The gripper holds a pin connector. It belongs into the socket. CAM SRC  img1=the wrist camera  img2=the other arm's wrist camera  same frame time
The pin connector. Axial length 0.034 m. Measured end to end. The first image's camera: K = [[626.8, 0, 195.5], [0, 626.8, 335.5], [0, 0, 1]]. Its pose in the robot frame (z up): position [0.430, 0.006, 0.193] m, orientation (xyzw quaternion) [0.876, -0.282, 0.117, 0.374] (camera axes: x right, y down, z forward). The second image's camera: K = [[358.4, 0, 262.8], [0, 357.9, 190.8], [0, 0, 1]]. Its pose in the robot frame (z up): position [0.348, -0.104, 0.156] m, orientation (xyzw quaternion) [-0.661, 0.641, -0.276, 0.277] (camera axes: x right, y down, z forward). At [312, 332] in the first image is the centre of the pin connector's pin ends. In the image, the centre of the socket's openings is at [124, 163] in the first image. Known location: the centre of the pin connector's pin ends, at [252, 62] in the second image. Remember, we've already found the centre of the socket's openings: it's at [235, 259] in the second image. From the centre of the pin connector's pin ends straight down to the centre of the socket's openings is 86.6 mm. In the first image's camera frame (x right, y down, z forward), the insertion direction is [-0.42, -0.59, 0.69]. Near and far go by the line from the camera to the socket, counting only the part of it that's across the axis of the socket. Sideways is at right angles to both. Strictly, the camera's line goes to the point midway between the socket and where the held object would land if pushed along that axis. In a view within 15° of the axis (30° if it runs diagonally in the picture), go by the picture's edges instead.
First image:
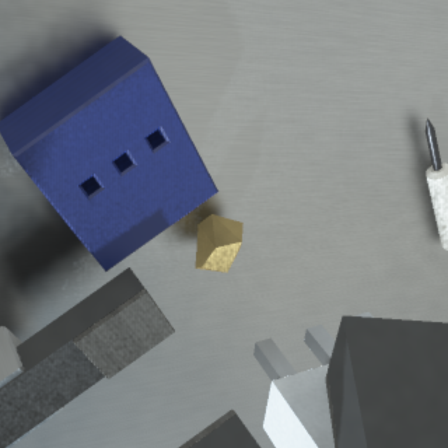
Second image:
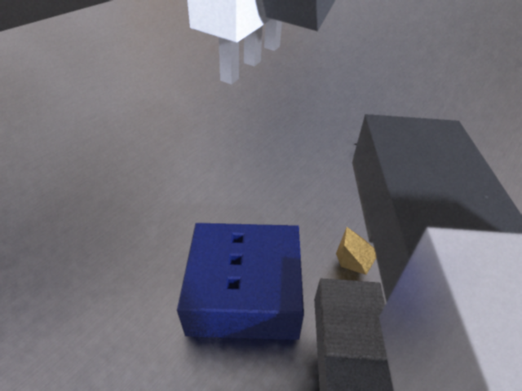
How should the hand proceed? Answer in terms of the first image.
Swing the pin connector's tail end 2.9 degrees right, pivoting on its leading end. Turn it 28.1 degrees counterclockwise, as seen from its tail end. Shift the pin connector 6.8 mm left and 9.1 mm to the near side. Then push it straight in.
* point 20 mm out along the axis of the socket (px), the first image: [148, 192]
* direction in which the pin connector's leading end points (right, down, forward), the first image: [-0.39, -0.64, 0.66]
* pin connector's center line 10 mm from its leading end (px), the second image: [253, 27]
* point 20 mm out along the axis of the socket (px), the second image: [233, 230]
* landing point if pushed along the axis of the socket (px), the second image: [254, 244]
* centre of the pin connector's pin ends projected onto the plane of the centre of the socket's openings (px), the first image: [158, 167]
